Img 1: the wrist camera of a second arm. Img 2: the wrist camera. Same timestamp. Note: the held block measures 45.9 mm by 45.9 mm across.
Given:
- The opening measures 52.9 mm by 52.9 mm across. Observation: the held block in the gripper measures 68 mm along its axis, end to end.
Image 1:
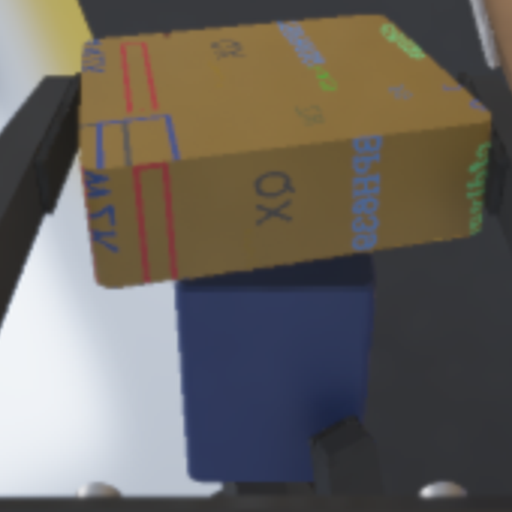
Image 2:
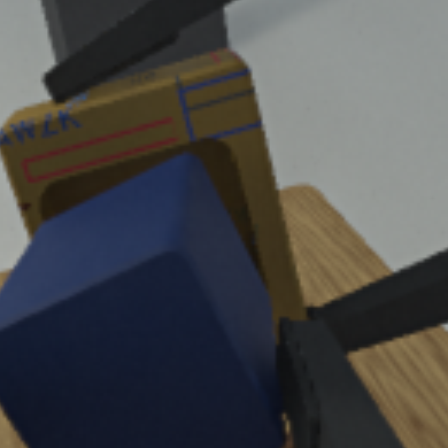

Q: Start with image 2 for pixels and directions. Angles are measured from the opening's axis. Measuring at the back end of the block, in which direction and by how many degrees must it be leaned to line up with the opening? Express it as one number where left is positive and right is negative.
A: -5°

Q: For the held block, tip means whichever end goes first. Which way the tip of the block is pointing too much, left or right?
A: It points too much to the right.

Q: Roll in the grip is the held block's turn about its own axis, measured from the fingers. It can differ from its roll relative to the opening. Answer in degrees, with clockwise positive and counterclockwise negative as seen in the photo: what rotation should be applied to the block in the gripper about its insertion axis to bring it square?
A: +28°

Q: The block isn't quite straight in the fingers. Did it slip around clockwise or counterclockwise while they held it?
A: It slipped around counterclockwise, 28 degrees.

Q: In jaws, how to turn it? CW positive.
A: +28°

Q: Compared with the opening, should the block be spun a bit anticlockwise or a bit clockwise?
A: clockwise
